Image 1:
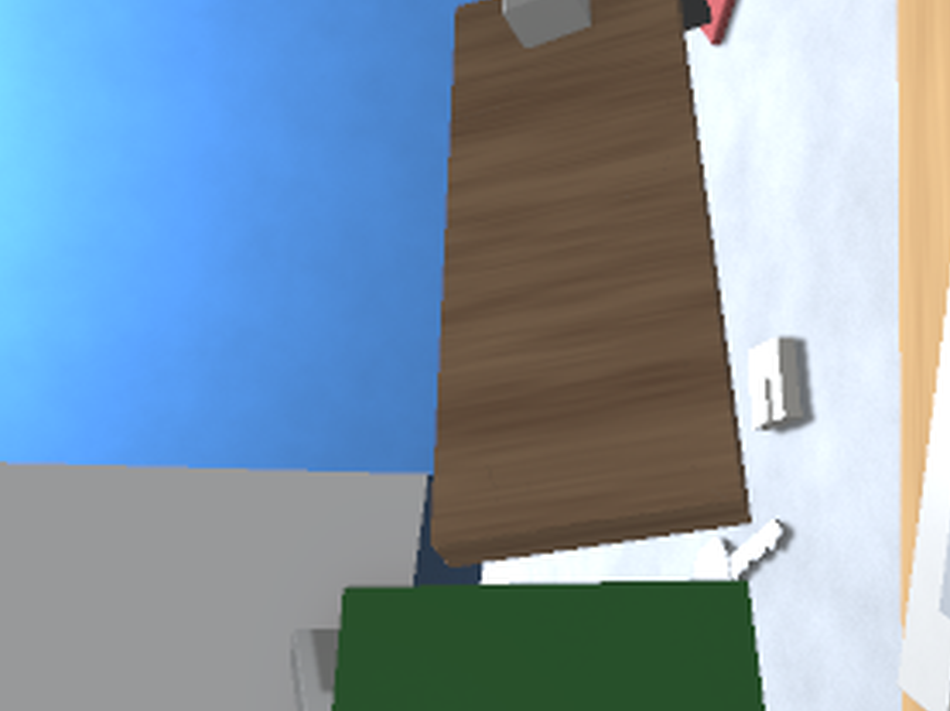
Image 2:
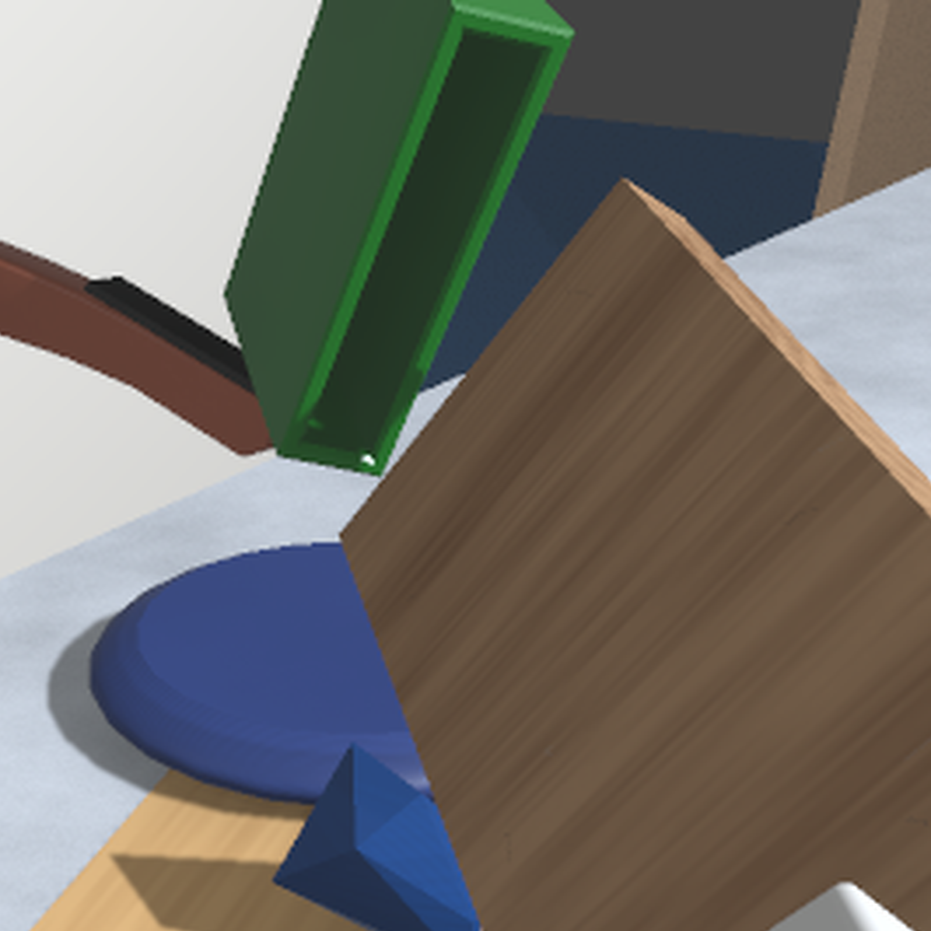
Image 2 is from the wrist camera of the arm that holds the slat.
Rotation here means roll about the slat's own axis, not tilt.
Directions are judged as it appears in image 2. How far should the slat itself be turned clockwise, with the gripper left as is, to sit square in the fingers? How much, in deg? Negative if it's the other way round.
8
